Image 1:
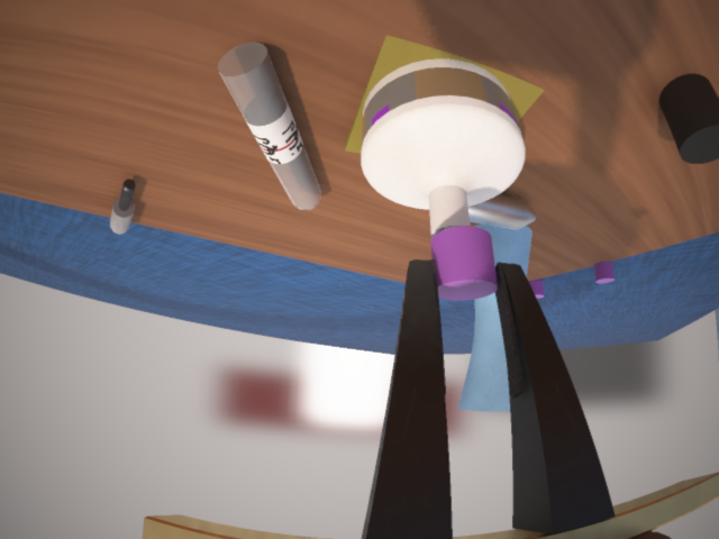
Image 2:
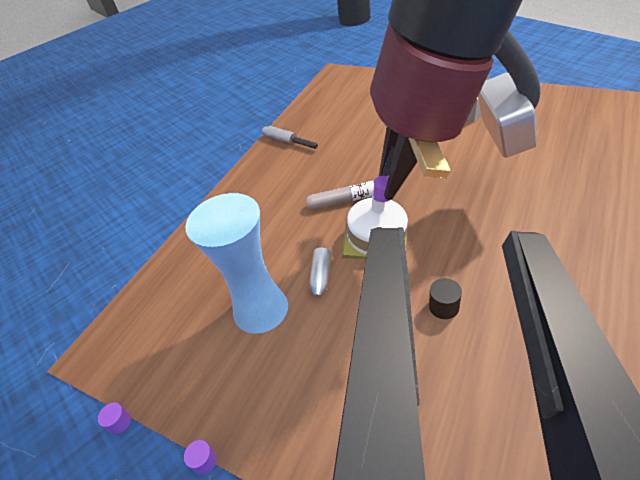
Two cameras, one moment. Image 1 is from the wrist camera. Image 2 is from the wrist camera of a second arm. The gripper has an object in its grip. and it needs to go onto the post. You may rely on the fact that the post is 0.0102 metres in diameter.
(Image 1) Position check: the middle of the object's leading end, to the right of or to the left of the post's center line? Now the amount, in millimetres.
2.4 mm right

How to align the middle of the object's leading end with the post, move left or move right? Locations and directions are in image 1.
Left

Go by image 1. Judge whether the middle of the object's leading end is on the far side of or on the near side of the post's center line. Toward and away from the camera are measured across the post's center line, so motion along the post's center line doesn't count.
Near side

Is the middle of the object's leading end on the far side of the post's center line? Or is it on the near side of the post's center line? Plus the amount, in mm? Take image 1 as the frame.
2.2 mm to the near side
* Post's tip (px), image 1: [451, 235]
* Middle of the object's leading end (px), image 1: [461, 239]
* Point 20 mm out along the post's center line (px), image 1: [456, 313]
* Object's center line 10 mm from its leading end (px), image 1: [464, 278]
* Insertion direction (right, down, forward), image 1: [0.03, -0.93, 0.37]
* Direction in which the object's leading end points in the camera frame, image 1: [0.03, -0.93, 0.37]
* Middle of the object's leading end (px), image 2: [383, 195]
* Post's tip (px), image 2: [378, 197]
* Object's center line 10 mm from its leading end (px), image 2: [383, 185]
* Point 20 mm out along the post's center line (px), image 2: [380, 176]
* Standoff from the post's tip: 2.4 mm
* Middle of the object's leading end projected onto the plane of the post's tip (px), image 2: [382, 198]
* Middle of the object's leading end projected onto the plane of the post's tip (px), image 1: [460, 231]

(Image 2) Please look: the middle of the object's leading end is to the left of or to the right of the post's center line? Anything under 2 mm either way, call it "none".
Right

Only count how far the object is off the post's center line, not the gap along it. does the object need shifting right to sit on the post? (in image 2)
no
